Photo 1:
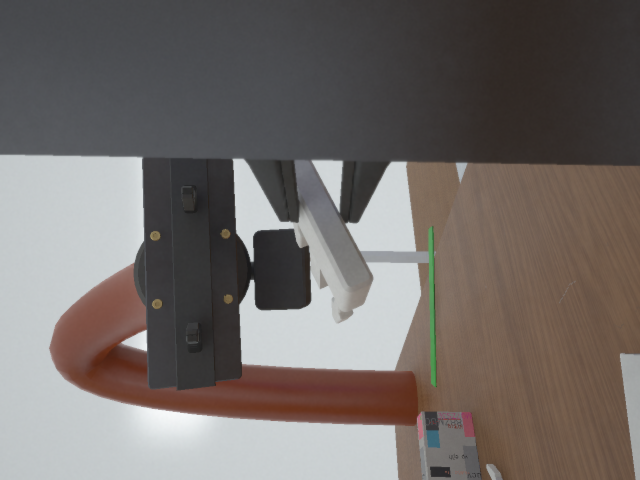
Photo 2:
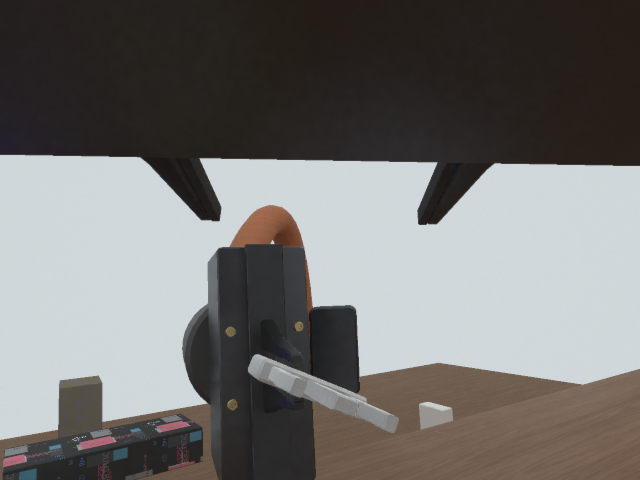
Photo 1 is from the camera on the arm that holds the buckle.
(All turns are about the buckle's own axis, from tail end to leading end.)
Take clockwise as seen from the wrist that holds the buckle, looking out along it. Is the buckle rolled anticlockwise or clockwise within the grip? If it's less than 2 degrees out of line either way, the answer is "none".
Anticlockwise
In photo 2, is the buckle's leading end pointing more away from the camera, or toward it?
Toward
